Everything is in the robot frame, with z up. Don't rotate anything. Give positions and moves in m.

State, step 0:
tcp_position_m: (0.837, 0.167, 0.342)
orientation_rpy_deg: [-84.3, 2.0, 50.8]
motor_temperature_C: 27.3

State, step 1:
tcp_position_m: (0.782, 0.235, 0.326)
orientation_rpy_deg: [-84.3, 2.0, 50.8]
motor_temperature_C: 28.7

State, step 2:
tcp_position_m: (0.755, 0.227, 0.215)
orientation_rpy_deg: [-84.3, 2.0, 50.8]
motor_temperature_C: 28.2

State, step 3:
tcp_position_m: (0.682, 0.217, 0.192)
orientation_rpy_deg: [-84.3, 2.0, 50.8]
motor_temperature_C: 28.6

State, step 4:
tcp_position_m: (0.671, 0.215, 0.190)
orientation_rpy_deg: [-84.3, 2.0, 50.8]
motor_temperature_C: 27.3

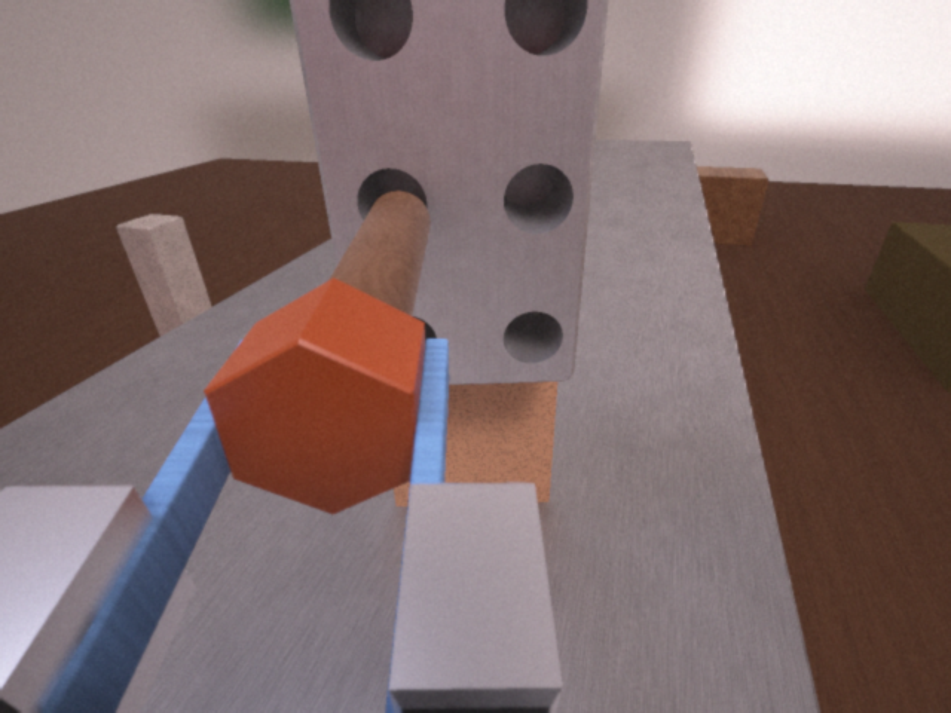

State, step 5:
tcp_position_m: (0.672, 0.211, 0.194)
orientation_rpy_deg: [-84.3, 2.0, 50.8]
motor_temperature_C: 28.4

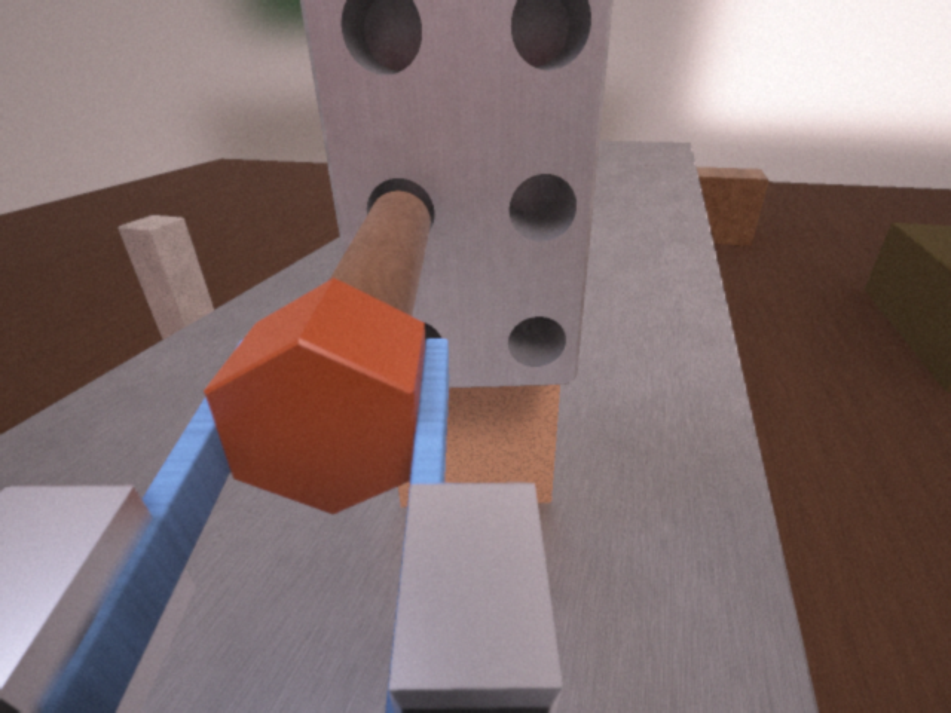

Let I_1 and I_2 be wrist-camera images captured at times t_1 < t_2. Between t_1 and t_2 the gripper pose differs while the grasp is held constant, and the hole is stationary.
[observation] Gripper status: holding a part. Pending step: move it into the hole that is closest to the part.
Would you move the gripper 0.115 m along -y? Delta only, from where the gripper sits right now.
(0.000, -0.115, 0.000)

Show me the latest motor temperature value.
28.4 C
